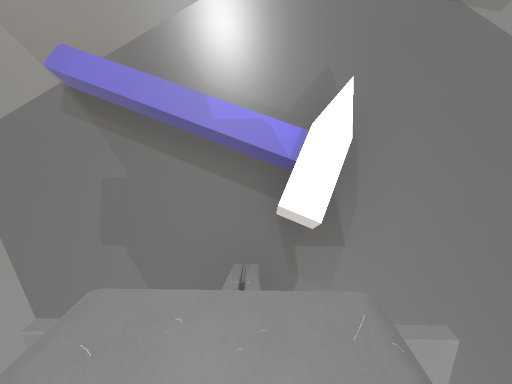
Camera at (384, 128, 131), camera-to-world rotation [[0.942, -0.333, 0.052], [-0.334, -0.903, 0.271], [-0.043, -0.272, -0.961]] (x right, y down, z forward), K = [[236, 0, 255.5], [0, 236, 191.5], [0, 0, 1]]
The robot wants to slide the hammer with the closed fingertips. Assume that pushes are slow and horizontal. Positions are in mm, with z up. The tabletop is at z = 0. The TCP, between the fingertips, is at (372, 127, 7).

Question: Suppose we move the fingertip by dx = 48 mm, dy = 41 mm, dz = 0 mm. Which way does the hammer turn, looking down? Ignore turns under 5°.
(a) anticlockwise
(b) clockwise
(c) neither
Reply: a
